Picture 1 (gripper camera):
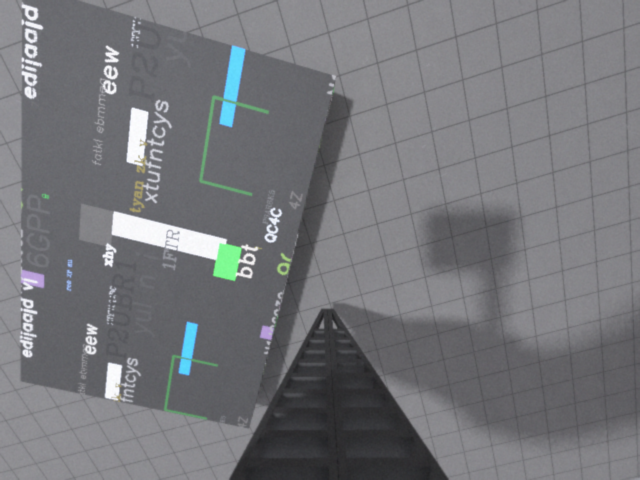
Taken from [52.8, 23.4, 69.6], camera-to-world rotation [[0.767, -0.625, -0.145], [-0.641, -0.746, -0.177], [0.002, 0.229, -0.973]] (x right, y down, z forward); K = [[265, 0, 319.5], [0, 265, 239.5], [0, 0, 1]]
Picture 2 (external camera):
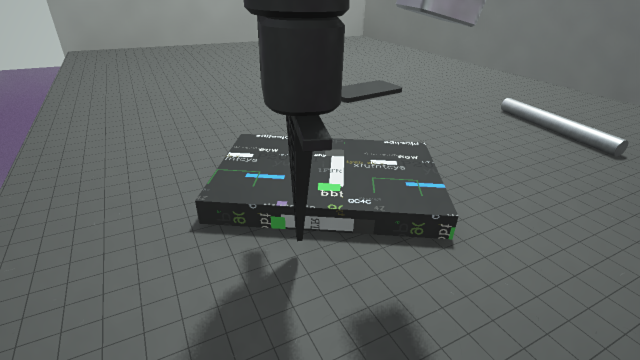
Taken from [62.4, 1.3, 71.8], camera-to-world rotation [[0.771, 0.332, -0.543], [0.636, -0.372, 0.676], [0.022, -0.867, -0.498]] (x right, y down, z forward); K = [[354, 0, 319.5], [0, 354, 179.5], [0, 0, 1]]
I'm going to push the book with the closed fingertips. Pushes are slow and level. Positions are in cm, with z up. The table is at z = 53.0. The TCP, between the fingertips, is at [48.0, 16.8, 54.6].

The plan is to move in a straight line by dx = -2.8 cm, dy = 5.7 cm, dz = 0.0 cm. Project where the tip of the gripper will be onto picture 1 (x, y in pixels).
[231, 272]

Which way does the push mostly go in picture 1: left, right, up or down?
left

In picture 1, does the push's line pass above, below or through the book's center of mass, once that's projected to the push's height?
Through it

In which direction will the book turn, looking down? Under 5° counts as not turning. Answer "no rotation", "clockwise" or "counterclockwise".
no rotation

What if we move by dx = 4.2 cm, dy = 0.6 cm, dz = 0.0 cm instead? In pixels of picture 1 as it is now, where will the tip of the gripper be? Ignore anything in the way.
[375, 263]

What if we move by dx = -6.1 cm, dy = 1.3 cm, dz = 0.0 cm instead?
[241, 352]
